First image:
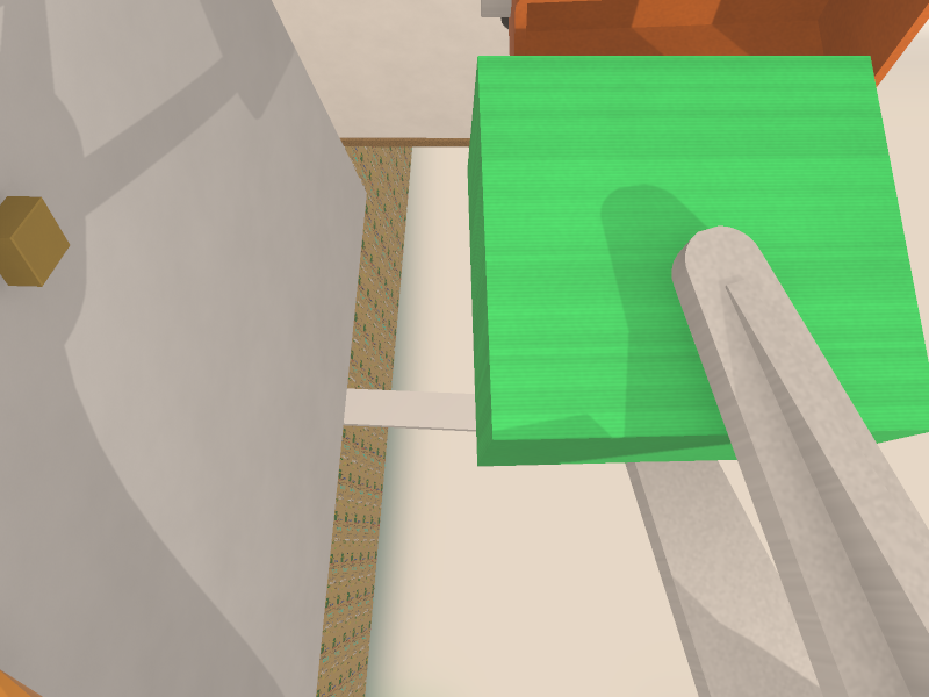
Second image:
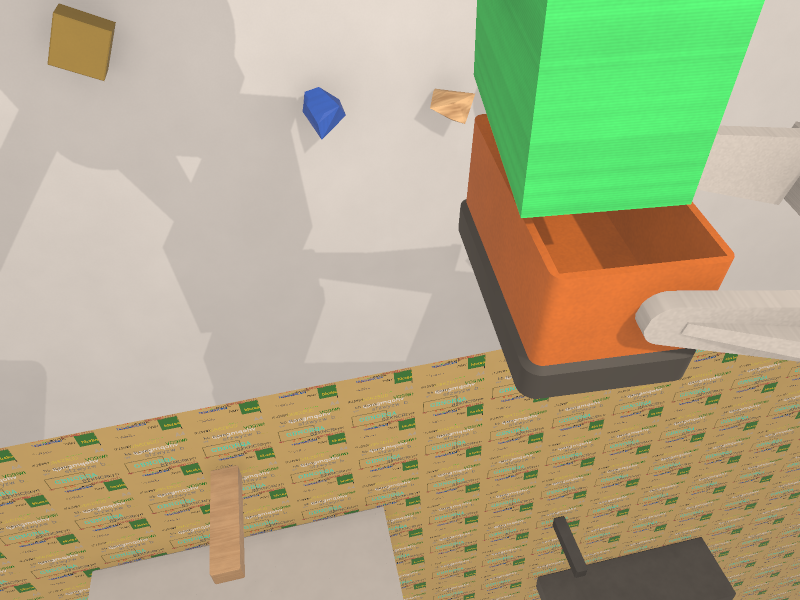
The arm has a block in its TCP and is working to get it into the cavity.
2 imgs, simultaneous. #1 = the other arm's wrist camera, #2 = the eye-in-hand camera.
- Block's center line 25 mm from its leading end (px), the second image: (586, 19)
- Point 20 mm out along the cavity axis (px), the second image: (609, 94)

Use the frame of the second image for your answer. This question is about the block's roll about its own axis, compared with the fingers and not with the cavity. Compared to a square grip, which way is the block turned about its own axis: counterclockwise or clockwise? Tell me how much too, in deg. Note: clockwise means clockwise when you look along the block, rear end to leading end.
Counterclockwise, 3.6°
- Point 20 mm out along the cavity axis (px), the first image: (714, 179)
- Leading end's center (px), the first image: (644, 118)

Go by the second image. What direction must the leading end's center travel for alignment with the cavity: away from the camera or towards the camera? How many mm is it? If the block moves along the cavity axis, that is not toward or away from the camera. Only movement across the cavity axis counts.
Towards, 7.0 mm

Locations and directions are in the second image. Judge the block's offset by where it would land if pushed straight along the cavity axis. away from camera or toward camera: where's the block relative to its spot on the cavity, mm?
away from camera, 7.0 mm

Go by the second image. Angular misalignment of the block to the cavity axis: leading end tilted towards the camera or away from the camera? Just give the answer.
Away

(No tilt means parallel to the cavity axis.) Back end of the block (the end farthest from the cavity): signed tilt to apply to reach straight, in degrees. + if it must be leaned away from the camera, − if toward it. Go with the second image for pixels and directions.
2.4°
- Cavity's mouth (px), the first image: (701, 72)
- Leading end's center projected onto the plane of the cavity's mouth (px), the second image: (562, 156)

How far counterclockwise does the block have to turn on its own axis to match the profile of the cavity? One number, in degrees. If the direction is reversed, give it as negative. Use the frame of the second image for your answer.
4.9

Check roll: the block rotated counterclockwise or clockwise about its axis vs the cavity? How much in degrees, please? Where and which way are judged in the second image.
Clockwise, 4.9°
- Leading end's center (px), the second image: (567, 131)

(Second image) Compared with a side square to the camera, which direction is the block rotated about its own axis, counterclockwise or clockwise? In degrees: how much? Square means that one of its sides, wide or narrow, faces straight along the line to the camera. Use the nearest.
Counterclockwise, 19.7°
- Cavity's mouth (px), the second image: (588, 177)
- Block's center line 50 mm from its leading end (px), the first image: (674, 413)

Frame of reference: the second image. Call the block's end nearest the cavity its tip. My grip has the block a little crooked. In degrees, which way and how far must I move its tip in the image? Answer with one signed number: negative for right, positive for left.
2.3°

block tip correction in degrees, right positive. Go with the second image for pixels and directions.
-2.3
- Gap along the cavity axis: 6.5 mm
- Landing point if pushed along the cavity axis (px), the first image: (641, 85)
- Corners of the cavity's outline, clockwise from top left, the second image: (480, 117), (609, 108), (727, 255), (559, 273)
